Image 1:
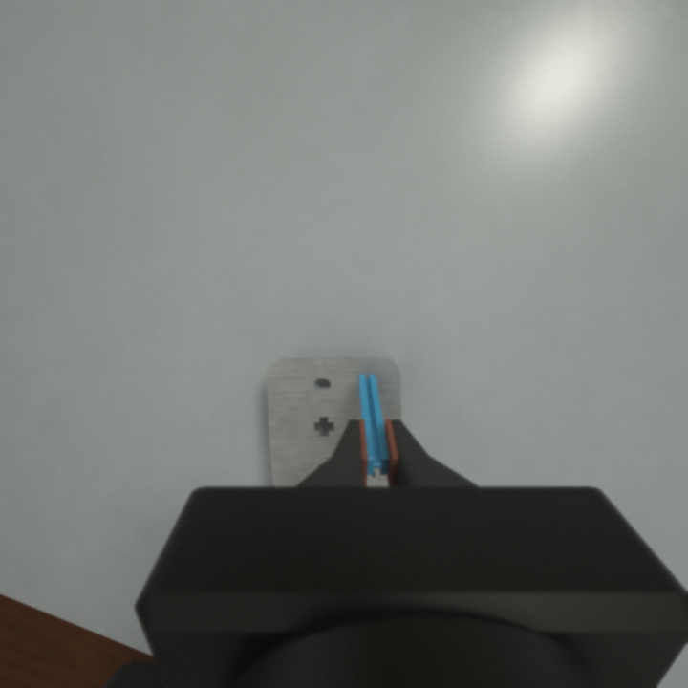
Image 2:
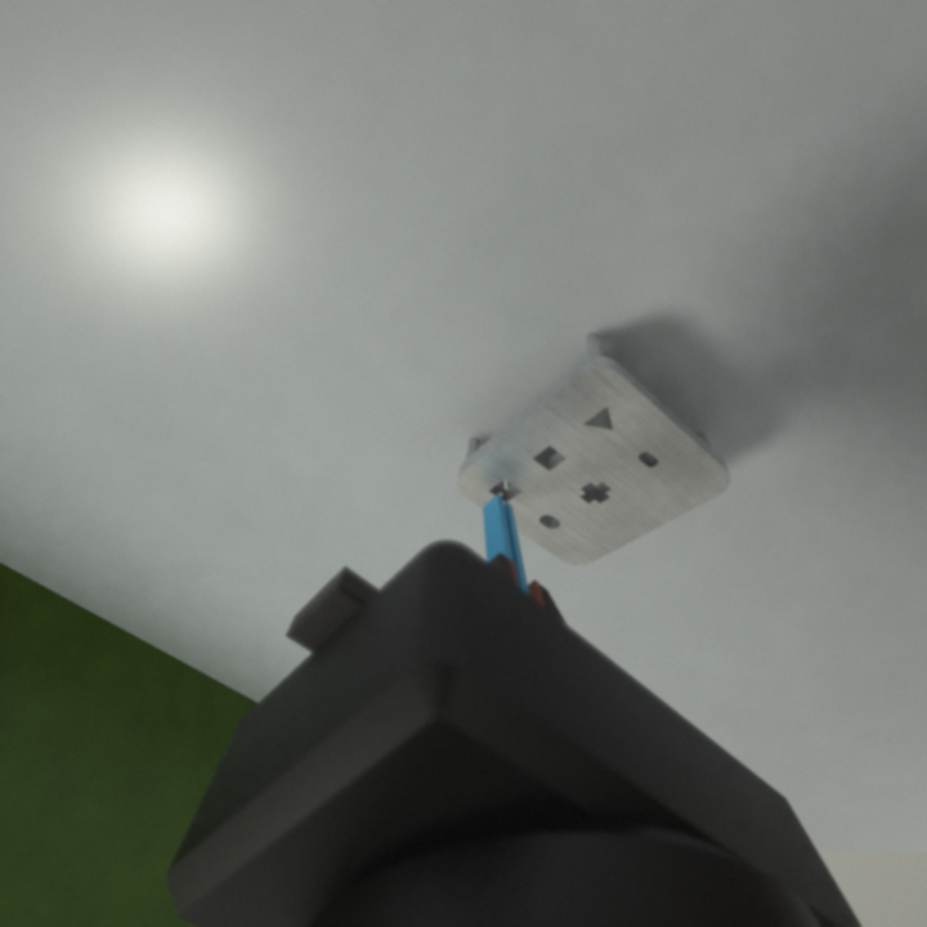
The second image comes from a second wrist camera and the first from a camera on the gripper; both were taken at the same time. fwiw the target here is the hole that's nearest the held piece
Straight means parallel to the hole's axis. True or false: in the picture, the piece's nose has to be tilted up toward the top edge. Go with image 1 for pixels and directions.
False
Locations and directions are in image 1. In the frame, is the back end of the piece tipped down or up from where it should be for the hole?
down
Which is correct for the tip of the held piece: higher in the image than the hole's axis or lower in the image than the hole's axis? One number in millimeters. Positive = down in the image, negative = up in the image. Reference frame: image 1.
-3.5
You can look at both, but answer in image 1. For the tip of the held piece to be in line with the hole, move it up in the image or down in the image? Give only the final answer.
Down
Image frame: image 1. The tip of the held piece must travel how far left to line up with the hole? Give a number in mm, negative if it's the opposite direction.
0.3
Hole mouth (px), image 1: [367, 384]
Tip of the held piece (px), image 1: [367, 380]
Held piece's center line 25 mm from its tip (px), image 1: [370, 407]
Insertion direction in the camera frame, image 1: [0.12, -0.10, 0.99]
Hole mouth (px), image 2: [505, 491]
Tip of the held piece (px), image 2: [497, 506]
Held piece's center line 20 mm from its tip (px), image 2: [501, 534]
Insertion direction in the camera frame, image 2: [0.12, -0.66, 0.74]
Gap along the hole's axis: 6.2 mm
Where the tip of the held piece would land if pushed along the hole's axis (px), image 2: [498, 494]
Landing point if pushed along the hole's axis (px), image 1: [367, 378]
